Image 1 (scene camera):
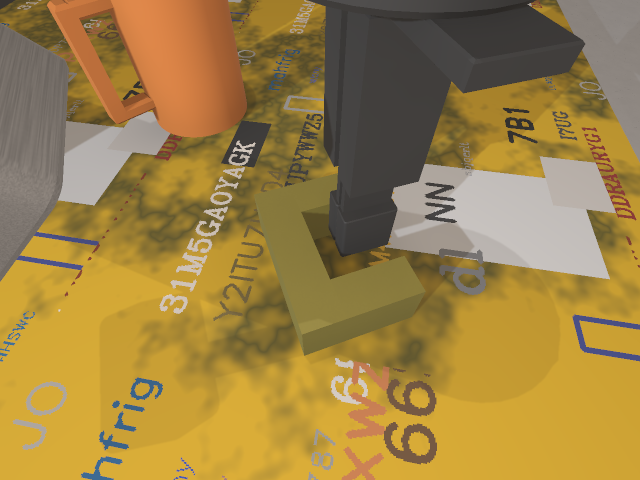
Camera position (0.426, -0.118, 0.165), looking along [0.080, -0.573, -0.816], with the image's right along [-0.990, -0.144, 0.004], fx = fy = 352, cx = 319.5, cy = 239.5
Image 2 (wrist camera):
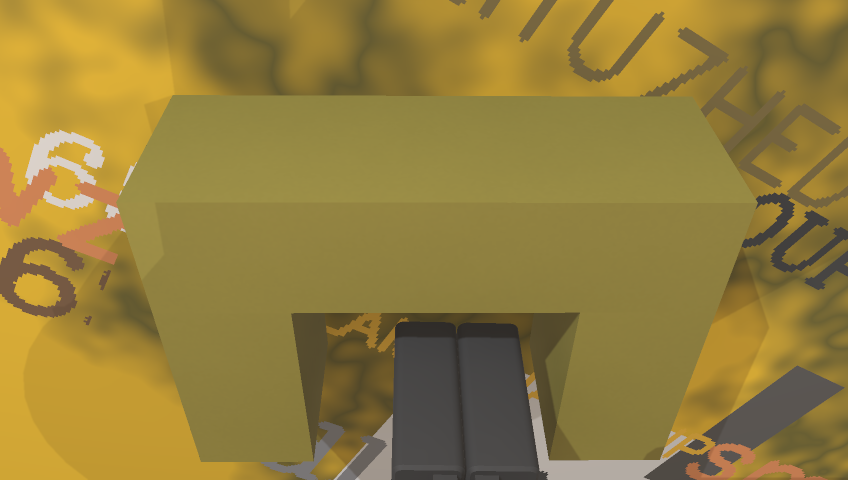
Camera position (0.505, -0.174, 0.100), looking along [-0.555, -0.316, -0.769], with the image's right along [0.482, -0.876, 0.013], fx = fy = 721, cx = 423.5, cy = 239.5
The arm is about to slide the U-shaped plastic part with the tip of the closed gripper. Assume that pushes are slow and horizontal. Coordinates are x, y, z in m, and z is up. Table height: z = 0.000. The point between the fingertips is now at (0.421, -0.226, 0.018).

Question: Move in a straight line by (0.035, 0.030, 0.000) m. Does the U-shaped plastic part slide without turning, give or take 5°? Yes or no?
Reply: Yes

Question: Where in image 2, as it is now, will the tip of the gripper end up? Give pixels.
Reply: (389, 157)
